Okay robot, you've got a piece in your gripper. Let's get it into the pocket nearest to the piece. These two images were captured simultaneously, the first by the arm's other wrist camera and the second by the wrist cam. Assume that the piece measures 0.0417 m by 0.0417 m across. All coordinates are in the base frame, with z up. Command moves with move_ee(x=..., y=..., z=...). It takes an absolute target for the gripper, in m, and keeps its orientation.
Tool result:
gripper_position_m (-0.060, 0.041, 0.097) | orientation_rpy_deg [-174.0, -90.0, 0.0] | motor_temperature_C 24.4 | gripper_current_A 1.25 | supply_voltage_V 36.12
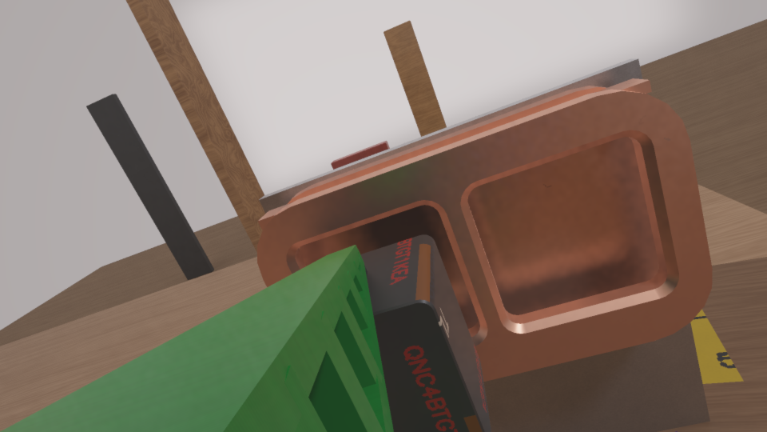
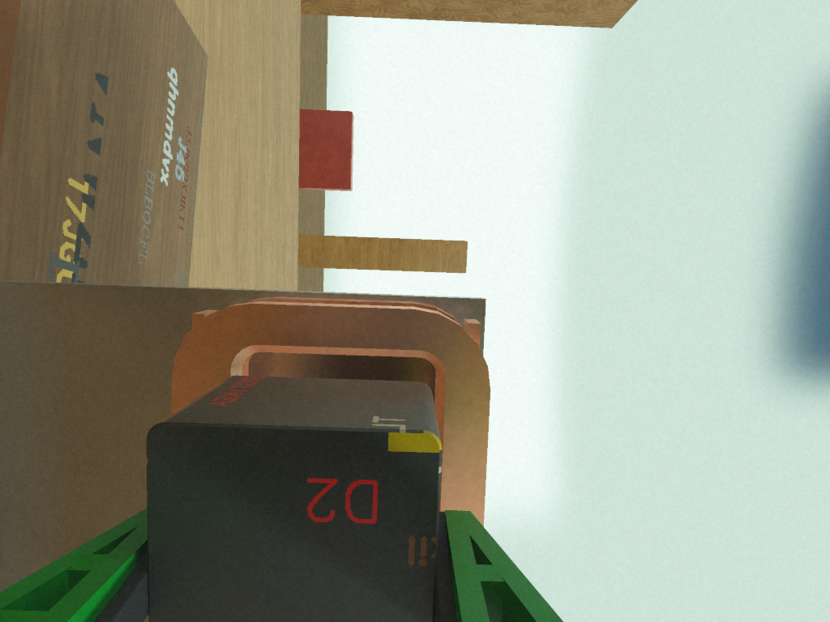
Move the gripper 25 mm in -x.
move_ee(x=-0.085, y=0.041, z=0.097)
